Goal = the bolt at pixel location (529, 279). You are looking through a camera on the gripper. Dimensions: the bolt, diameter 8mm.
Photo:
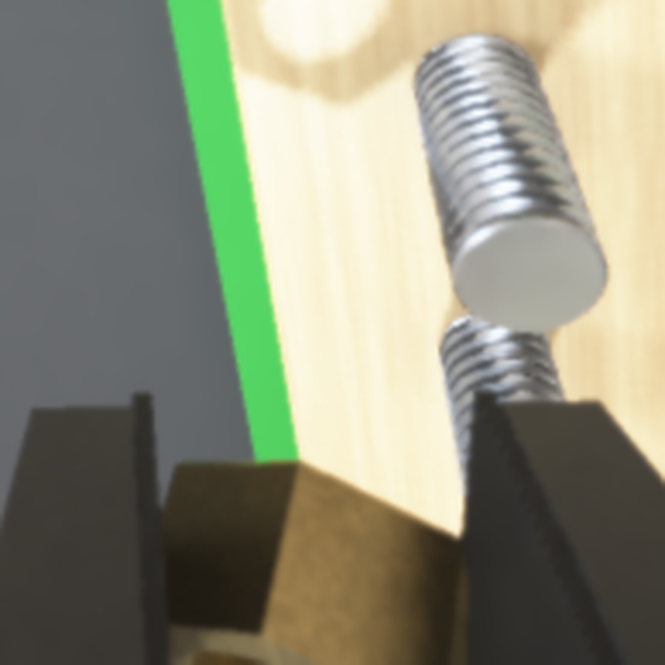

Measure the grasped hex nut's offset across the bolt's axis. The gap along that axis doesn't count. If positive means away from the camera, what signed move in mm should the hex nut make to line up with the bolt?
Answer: -4 mm

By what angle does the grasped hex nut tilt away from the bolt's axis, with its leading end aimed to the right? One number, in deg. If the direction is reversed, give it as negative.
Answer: 17

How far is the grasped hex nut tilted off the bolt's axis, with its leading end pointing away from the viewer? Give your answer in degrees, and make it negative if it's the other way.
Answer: -14

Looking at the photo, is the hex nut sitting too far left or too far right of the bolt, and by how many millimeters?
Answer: Too far left, 11 mm

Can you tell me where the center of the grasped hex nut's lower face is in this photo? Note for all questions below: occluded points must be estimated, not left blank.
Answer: (323, 529)

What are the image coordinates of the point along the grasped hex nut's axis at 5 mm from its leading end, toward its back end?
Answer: (300, 652)

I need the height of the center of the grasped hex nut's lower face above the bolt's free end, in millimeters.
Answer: 10

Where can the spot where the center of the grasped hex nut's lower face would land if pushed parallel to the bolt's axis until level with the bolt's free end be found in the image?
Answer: (313, 351)
